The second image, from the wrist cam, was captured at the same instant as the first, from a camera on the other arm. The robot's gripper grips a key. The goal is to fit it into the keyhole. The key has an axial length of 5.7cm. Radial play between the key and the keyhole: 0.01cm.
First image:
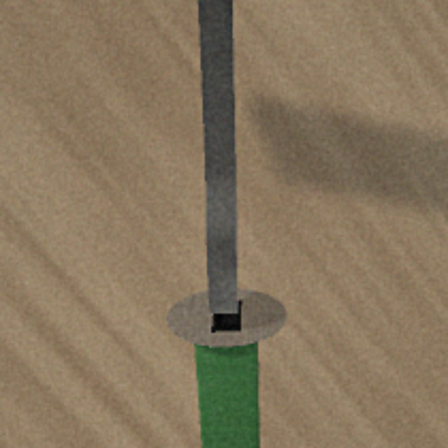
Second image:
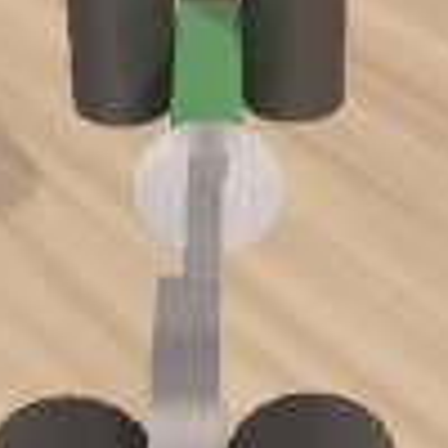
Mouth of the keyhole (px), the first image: [227, 315]
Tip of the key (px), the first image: [224, 309]
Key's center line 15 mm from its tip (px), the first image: [220, 165]
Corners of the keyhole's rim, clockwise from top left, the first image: [214, 300], [241, 300], [240, 332], [211, 332]
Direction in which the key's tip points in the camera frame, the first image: [-0.01, 0.86, 0.51]
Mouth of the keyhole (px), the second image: [208, 188]
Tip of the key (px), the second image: [208, 167]
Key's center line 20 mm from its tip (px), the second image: [202, 282]
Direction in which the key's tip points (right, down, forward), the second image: [-0.01, -0.43, 0.90]
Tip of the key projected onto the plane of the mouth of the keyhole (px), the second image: [208, 155]
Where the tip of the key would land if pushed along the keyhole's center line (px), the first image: [225, 330]
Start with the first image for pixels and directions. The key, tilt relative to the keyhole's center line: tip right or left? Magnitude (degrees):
Left, 1 degree
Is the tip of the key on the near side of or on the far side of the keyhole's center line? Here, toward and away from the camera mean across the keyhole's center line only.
Near side
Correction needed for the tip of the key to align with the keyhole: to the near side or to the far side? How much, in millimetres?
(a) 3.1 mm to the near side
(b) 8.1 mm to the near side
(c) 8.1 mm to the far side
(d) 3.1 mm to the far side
d
